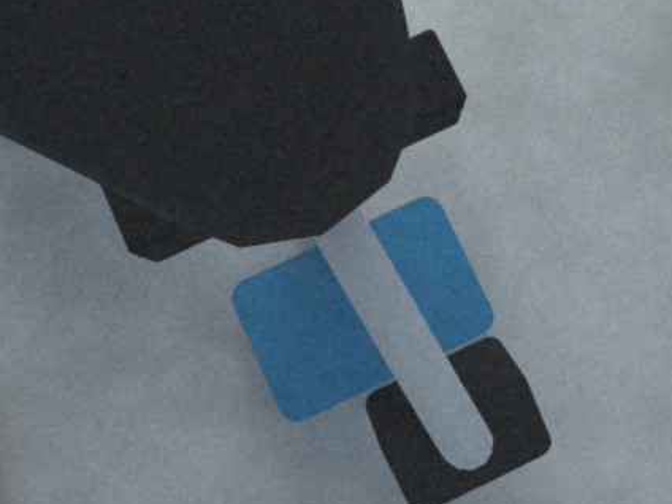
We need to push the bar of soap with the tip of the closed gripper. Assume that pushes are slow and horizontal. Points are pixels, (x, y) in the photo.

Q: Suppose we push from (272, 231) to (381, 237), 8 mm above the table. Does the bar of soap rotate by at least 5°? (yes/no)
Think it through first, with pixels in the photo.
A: In the photo, it goes mostly right.
The center of mass is at (363, 308).
The push's line passes above the center of mass.
Pushing right, above the center of mass, turns it clockwise.
Answer: yes
